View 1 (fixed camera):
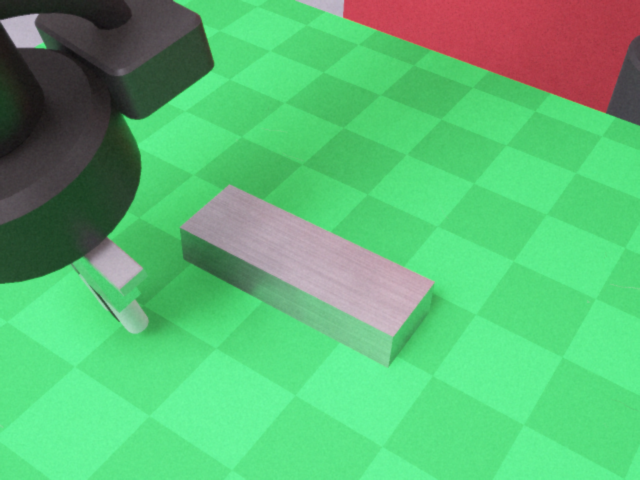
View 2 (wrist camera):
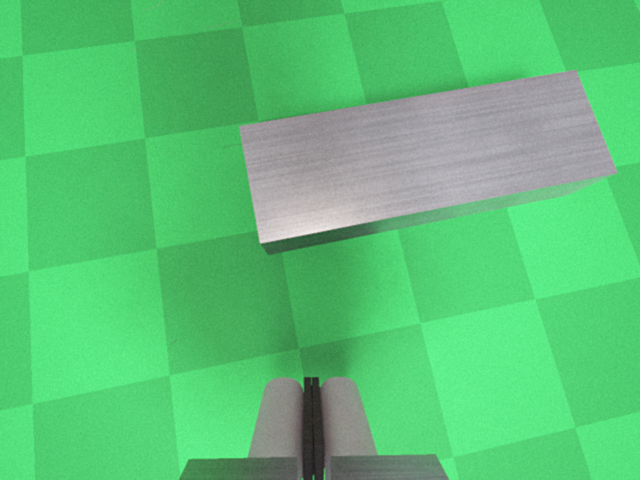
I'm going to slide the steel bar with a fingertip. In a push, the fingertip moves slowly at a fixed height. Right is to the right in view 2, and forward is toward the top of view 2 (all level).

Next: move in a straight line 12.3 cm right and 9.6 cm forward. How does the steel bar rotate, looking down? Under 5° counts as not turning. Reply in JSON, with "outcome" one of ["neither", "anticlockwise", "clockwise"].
{"outcome": "anticlockwise"}

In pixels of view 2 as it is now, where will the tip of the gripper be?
(621, 130)

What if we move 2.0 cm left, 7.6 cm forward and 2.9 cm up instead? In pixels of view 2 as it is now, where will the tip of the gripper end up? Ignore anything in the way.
(242, 131)

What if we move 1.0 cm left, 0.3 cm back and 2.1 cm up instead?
(275, 421)
